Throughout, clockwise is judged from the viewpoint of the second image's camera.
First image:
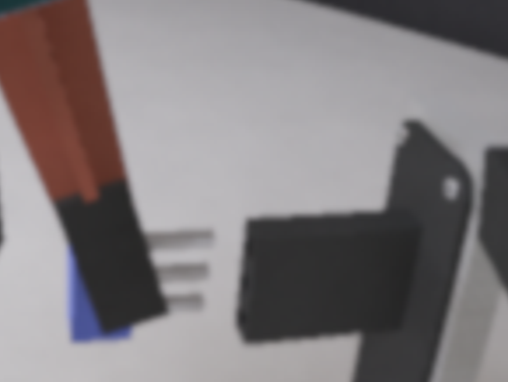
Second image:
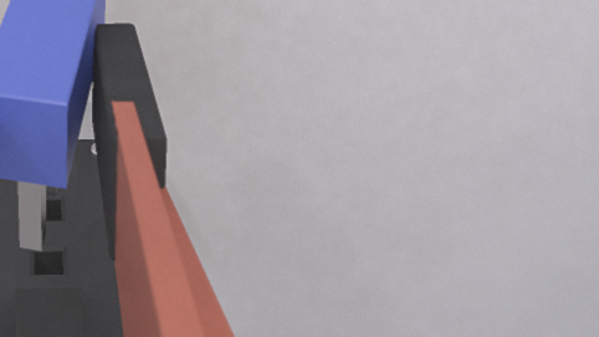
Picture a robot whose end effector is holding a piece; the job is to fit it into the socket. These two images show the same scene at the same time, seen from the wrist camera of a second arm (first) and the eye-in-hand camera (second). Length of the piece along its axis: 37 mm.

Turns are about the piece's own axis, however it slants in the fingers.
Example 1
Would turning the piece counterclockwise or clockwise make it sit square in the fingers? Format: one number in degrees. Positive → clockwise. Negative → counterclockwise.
-12
